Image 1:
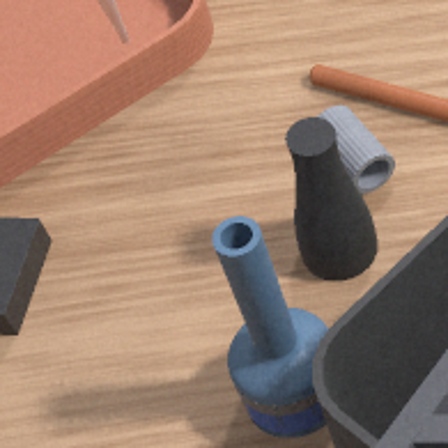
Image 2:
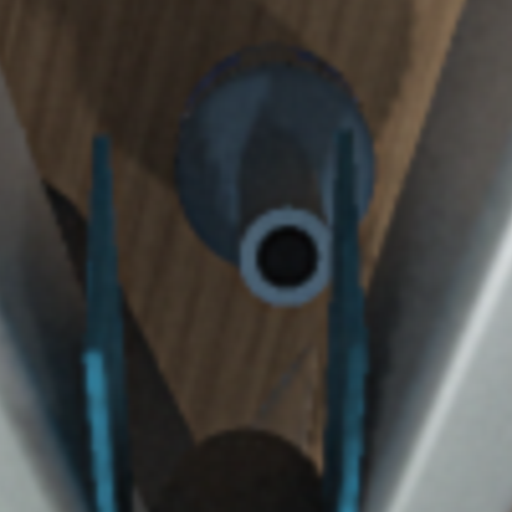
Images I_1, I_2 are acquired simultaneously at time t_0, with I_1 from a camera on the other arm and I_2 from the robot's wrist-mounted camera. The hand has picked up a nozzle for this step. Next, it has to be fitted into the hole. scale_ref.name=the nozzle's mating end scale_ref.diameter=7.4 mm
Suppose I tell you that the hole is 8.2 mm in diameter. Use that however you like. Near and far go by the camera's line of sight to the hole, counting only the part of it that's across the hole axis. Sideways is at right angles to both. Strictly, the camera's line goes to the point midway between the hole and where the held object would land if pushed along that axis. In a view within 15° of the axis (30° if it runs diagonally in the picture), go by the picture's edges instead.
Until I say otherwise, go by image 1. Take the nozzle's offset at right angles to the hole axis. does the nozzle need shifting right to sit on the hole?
yes
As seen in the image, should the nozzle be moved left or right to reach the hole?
Right
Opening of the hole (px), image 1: [236, 235]
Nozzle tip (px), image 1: [126, 40]
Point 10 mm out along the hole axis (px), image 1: [227, 213]
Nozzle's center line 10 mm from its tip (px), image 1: [111, 11]
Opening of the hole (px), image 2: [287, 257]
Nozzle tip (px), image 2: [309, 353]
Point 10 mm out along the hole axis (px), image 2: [289, 274]
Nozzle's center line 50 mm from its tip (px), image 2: [254, 494]
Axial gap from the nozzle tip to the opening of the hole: 76 mm
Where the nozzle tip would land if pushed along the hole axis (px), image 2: [286, 203]
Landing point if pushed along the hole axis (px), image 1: [210, 246]
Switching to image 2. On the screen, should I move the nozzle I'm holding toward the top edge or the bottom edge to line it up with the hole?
bottom
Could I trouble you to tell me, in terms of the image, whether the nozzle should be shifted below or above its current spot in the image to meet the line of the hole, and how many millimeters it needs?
Below, 7 mm
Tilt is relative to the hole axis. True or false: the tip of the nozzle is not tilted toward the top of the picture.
True
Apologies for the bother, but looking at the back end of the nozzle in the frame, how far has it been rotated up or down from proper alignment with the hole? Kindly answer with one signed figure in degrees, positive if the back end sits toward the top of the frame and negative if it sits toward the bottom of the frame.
+2°
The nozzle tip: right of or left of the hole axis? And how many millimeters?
0 mm
